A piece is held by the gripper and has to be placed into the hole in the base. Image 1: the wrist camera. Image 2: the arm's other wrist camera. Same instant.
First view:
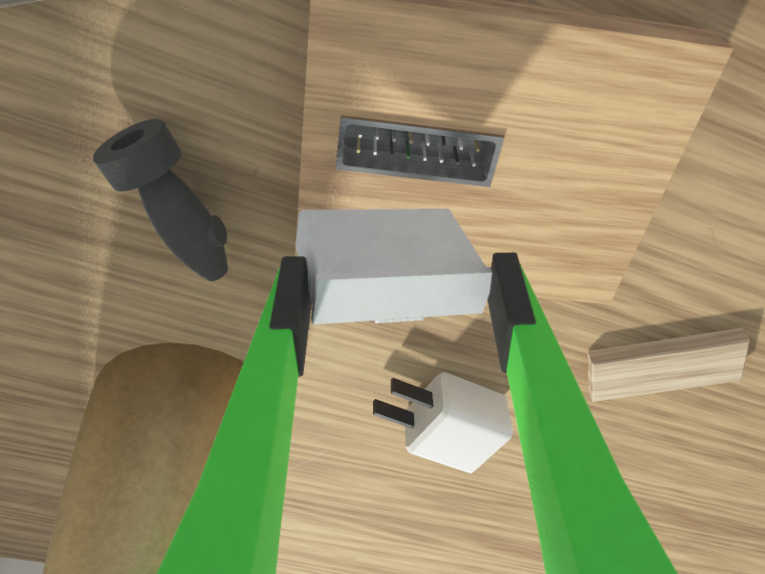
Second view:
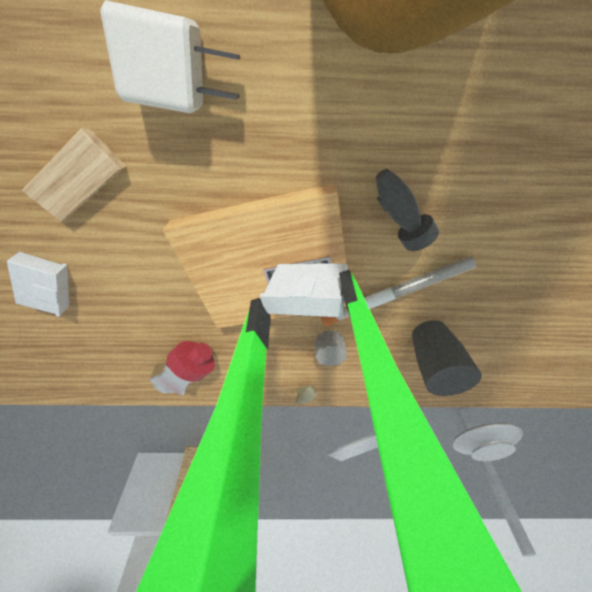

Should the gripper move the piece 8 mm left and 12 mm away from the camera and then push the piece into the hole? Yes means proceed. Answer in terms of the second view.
No. Swing the piece's rear end 14.9° right and 3.4° towards the camera, pivoting on its leading end. Then make that move, and guide it straight in.
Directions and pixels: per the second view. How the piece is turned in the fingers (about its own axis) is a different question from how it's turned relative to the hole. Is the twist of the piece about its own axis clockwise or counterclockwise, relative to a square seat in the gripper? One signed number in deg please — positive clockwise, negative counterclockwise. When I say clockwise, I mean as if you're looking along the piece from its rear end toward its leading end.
10.7
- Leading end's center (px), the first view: (374, 228)
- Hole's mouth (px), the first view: (418, 153)
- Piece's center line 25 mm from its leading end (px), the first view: (405, 296)
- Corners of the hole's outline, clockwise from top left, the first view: (346, 123), (497, 142), (486, 182), (341, 165)
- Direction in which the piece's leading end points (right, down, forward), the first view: [-0.27, -0.63, 0.73]
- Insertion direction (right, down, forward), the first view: [-0.01, -0.64, 0.77]
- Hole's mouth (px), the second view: (298, 273)
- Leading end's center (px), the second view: (312, 272)
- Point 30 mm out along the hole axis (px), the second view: (299, 306)
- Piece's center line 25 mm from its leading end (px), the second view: (301, 305)
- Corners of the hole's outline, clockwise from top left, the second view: (266, 271), (327, 259), (330, 275), (271, 286)
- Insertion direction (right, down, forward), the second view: [-0.01, -0.64, 0.77]
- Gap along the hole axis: 18 mm
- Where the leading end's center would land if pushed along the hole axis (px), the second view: (310, 254)
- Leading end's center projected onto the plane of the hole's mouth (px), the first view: (374, 188)
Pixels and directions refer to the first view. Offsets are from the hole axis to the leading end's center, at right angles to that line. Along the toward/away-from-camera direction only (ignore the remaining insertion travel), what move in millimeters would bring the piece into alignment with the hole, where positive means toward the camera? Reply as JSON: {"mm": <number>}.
{"mm": 9}
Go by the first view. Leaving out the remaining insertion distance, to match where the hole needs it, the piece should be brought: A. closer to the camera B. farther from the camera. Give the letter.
A
